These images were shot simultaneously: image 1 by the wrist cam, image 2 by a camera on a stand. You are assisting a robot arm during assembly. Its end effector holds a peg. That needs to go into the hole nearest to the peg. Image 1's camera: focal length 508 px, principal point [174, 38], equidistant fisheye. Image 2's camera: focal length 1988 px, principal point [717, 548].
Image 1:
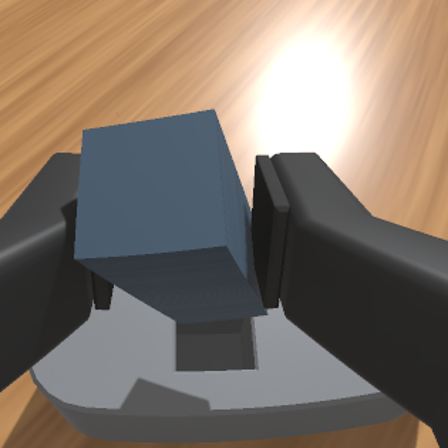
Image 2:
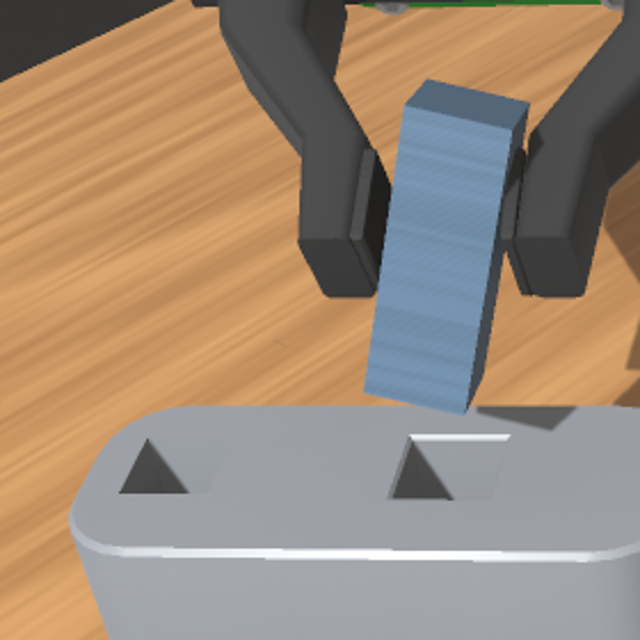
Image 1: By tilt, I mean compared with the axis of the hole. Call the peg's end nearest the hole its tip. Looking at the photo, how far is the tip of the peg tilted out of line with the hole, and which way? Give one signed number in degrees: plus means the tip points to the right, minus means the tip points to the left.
12°
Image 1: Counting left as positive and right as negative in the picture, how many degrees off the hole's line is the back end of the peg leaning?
12°
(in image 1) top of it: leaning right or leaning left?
left
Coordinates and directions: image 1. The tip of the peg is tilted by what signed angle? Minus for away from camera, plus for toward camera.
-17°
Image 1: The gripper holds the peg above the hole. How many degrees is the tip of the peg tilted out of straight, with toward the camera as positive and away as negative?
-17°
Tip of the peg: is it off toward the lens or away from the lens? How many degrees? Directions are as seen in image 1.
Away from the lens, 17°
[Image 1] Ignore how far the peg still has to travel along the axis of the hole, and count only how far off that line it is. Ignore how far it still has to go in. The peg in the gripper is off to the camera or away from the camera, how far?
Away from the camera, 3.4 mm.
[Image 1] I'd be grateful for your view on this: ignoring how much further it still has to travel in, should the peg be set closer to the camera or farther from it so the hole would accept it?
closer
